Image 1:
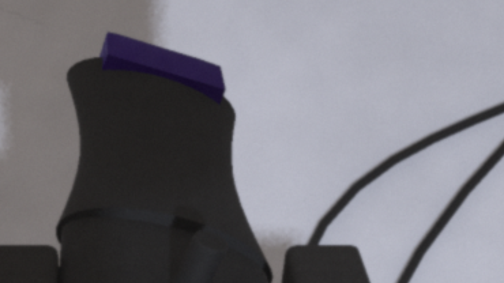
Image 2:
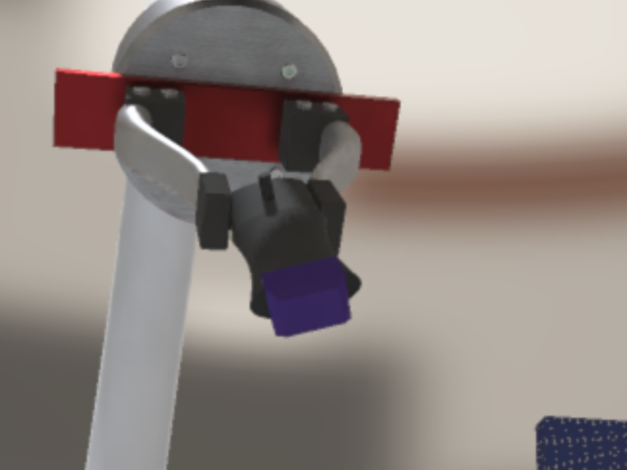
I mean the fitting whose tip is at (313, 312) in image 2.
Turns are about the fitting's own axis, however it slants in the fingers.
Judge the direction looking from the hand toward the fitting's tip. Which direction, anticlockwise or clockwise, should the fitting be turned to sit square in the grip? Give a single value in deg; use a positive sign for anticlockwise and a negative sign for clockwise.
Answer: 17
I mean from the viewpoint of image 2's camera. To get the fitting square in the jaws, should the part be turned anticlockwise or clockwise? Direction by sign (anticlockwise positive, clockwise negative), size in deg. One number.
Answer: -17
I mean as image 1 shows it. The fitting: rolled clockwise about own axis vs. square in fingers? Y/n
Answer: yes
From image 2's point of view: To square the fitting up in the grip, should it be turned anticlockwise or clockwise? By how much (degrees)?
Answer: clockwise, 17 degrees
